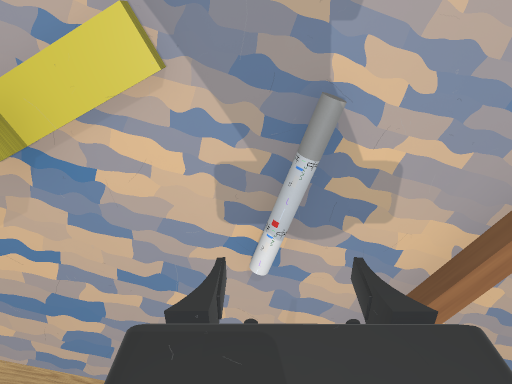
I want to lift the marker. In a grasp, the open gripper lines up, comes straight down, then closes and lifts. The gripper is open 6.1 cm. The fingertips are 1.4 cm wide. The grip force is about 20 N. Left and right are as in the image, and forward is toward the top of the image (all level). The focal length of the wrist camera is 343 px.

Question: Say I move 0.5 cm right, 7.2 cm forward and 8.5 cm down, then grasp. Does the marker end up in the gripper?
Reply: No.

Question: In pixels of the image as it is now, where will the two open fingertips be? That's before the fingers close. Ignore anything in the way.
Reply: [241, 84] and [341, 83]

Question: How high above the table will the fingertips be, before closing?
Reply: 0.5 cm
